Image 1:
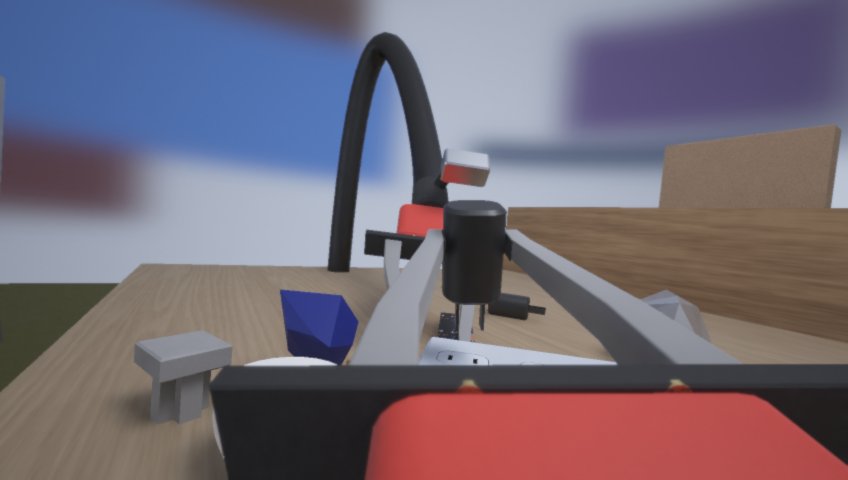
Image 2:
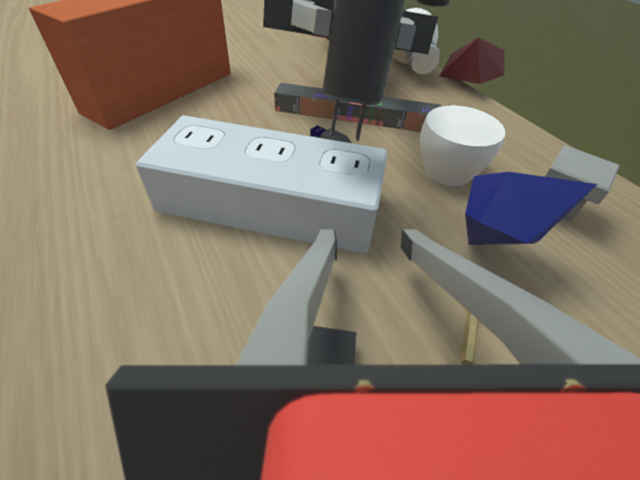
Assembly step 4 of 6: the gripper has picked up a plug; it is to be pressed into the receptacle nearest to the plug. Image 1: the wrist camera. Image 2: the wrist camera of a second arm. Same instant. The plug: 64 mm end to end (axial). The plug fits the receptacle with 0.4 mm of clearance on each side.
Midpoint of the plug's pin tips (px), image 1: (468, 327)
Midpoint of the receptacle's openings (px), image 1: (462, 359)
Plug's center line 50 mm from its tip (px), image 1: (473, 233)
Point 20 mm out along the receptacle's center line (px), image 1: (466, 320)
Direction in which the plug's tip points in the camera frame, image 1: [0.00, 0.95, 0.30]
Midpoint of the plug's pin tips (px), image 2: (344, 137)
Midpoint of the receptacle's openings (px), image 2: (345, 162)
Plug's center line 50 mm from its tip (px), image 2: (365, 20)
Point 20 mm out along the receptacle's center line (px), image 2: (348, 128)
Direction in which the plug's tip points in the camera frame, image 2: [-0.14, 0.83, 0.53]
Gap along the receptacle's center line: 16 mm
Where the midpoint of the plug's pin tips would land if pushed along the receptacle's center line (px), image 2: (341, 163)
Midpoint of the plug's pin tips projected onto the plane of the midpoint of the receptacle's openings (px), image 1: (465, 358)

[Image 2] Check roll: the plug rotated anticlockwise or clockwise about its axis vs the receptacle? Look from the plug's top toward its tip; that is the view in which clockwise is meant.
Anticlockwise

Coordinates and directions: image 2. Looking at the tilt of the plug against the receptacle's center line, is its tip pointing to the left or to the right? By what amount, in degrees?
Left, 4 deg

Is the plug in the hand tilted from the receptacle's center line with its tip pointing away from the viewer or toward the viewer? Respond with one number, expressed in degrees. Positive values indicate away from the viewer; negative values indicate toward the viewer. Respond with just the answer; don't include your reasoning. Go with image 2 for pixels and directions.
-15

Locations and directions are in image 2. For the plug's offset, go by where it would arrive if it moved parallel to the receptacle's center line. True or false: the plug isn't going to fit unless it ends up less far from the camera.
False

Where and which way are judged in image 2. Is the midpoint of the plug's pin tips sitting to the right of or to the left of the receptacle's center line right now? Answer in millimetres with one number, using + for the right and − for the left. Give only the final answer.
-2

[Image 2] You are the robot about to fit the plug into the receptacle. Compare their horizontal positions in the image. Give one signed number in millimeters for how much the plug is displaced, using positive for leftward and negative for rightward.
+2 mm

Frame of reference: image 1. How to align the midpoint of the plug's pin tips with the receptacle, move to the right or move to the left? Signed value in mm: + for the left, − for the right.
1

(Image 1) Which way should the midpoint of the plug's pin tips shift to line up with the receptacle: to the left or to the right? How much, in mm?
Left, 1 mm
